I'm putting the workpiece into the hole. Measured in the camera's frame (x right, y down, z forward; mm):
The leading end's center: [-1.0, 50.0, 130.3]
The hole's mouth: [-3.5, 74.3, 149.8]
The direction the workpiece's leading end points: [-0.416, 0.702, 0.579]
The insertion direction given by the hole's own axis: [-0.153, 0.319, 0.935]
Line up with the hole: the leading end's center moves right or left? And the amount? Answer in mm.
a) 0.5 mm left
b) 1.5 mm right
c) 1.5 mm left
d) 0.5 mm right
b
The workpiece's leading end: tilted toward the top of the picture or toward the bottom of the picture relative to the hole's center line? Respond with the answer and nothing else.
Down
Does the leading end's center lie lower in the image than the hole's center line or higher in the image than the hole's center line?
Higher
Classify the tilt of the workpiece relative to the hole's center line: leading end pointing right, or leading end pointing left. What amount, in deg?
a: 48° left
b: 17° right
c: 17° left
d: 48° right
c
